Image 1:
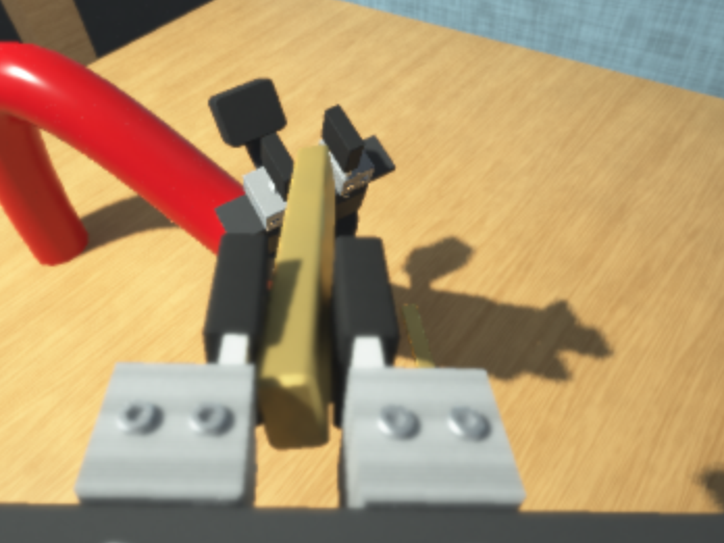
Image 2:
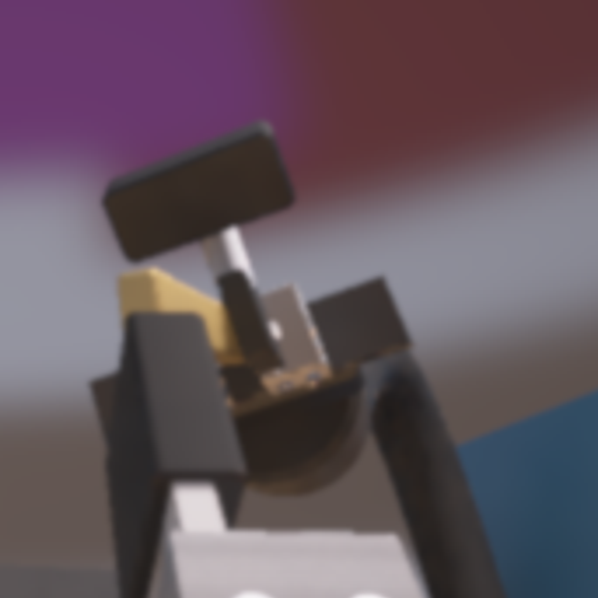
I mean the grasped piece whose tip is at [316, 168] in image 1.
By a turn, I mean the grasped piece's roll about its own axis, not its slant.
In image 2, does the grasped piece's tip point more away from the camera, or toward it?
Toward
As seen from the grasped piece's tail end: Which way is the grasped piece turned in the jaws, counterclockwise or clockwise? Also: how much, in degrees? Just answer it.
12° counterclockwise
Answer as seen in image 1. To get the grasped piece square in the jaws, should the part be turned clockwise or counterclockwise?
Clockwise
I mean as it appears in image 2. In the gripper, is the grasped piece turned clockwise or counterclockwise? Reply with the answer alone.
Clockwise
